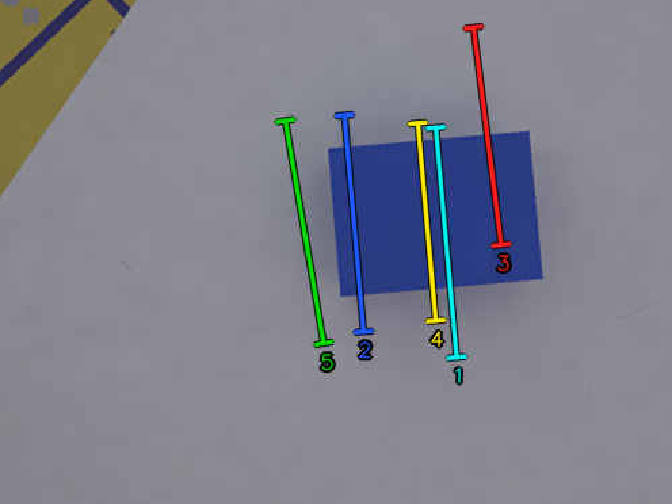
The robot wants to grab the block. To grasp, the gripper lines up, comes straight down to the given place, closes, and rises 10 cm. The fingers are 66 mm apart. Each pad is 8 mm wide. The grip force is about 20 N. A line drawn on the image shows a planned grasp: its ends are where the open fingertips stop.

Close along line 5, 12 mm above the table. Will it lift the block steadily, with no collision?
No.
